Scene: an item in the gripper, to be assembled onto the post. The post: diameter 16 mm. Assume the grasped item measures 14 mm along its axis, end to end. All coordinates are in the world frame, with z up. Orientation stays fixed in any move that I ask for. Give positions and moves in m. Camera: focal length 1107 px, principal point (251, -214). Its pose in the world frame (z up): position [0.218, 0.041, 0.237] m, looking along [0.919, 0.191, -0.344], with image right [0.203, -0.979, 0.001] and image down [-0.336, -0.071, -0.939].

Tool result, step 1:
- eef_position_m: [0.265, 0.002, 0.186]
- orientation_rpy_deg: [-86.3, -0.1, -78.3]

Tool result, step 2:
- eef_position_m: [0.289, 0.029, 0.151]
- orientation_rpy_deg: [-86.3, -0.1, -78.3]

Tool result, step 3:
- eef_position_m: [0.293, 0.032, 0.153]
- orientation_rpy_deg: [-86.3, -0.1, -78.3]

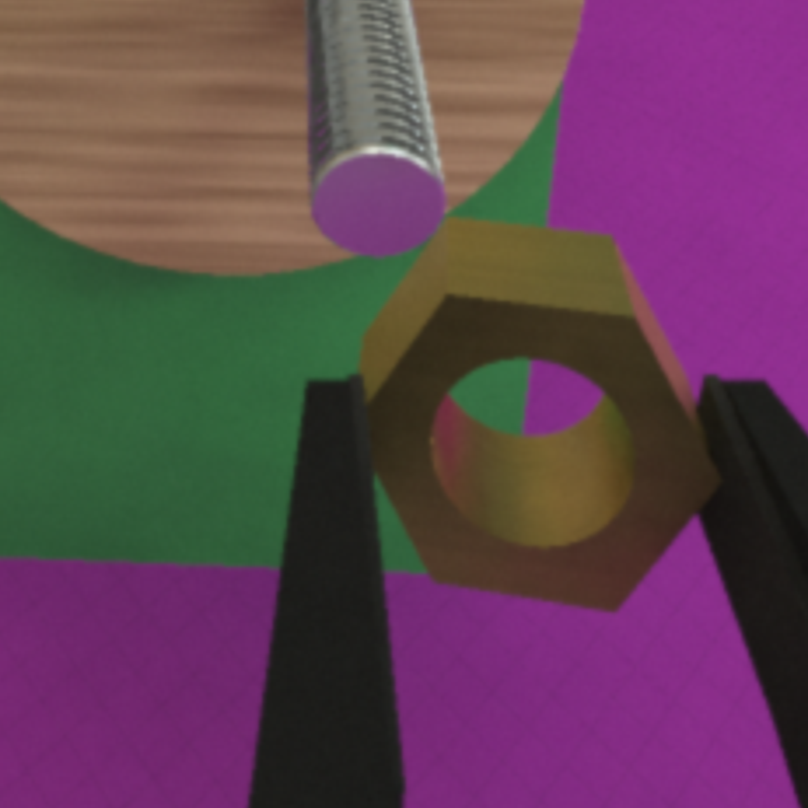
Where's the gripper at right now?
[0.293, 0.032, 0.153]
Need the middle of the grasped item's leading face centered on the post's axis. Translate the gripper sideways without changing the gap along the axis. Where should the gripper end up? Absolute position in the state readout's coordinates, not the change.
[0.291, 0.044, 0.151]
